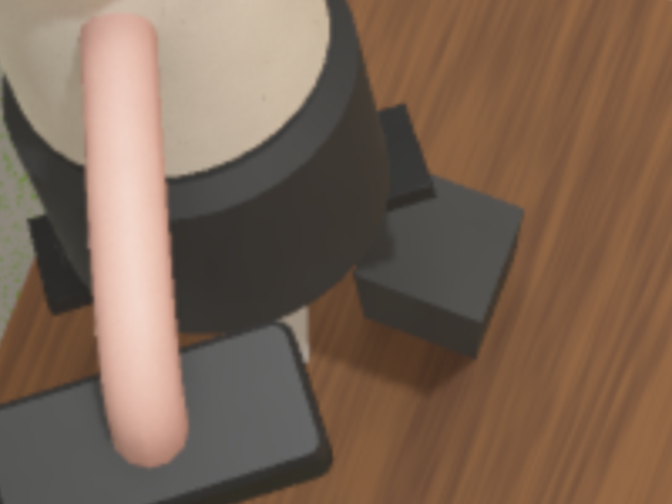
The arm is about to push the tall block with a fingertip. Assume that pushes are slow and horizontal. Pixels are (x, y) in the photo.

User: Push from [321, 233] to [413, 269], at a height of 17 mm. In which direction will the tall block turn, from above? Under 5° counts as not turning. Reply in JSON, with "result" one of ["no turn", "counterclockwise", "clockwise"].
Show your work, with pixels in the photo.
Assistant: In the photo, it goes mostly right.
The center of mass is at [438, 266]. Projected to the push's height, it's at [438, 279].
The push's line passes through the center of mass.
Pushing right, through the center of mass, slides it with almost no turn.
Answer: {"result": "no turn"}
